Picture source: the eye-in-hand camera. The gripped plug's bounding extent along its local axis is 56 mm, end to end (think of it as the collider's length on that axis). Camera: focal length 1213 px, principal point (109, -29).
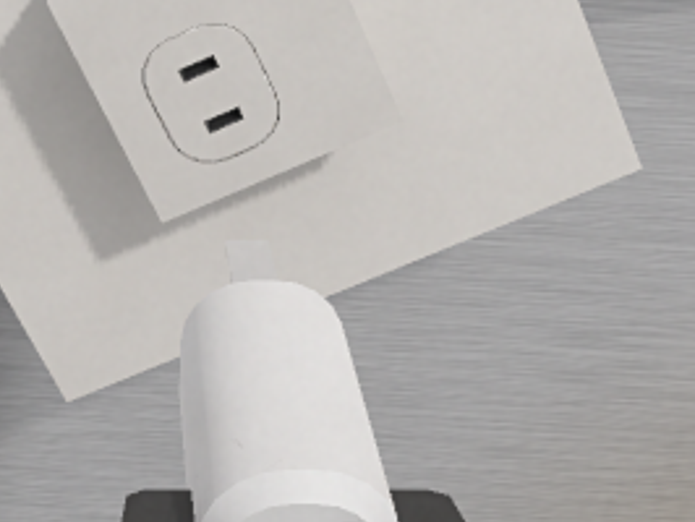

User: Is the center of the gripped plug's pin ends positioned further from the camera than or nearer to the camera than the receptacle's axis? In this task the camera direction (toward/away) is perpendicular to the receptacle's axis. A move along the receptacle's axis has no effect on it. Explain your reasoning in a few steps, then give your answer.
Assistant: Tip at (245, 280), receptacle at (211, 94)
Gap along the axis ≈ 72.7 mm
Pushed straight in, it lands at (207, 87)
Its miss has a component of 7.4 px nearer to the camera
Scale that way ≈ 4.49 px/mm
Offset = 7.4 / 4.49 = 1.6 mm
=> nearer
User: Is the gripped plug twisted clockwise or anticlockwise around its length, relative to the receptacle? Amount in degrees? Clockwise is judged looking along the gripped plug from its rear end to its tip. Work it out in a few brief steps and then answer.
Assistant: Across its tip, its midline runs from (223, 280) to (266, 280)
Matched to the receptacle, that would run from (225, 288) to (264, 272)
So it's rolled about 26° clockwise
=> 26° clockwise
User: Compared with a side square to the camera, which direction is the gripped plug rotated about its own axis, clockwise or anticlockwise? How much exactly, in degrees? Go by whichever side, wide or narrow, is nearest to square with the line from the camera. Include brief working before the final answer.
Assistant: Across its tip, its midline runs from (223, 280) to (266, 280)
Square to the camera, that would run from (224, 283) to (266, 277)
So it's rolled about 11° clockwise
=> 11° clockwise
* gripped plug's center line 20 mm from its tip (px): (260, 368)
